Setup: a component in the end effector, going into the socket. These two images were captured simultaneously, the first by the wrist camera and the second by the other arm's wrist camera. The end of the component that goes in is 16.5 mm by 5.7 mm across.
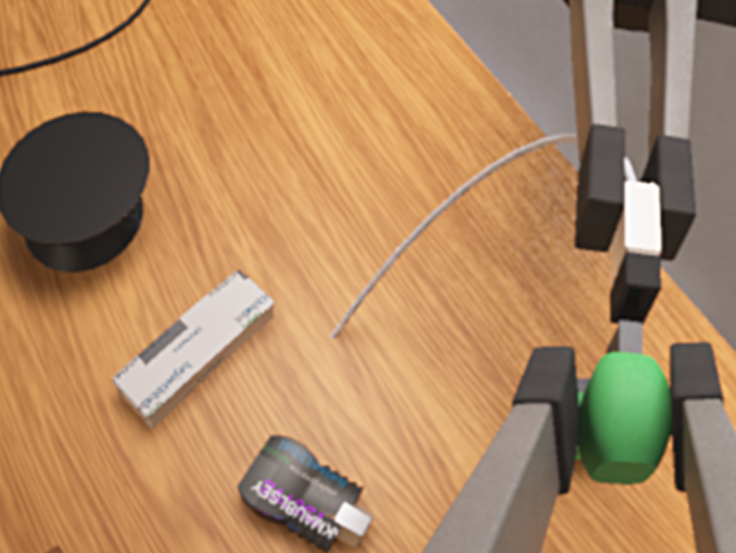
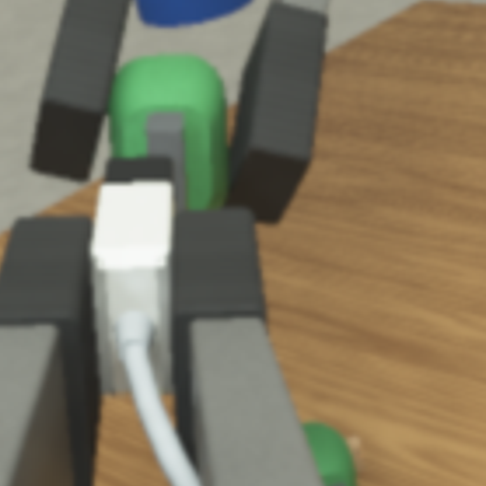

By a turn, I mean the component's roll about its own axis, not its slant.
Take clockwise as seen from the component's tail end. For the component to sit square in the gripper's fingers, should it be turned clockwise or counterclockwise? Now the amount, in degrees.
counterclockwise, 16 degrees

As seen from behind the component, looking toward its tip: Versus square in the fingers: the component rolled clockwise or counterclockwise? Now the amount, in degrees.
clockwise, 16 degrees

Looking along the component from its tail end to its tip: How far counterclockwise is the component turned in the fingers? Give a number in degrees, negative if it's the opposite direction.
-16

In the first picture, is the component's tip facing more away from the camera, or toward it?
away

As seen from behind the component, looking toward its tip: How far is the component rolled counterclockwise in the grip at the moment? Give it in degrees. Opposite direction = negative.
-16
